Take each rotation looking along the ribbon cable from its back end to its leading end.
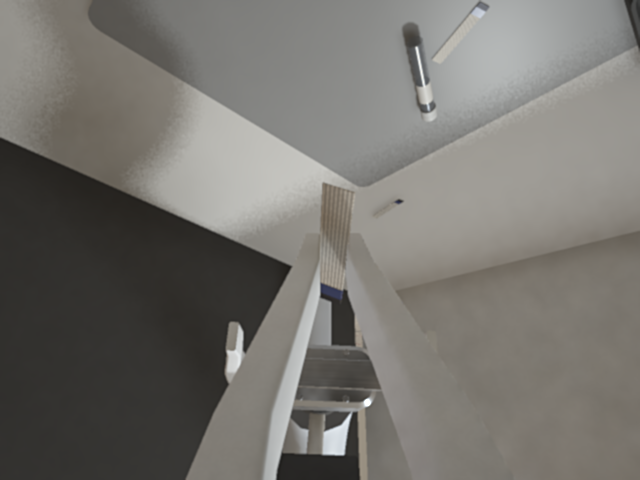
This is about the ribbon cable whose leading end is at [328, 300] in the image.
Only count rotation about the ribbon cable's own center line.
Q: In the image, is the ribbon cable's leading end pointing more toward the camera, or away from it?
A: Away
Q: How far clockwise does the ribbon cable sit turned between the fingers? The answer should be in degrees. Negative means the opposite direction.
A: 23
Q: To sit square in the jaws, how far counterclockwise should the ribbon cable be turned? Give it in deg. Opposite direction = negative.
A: 23
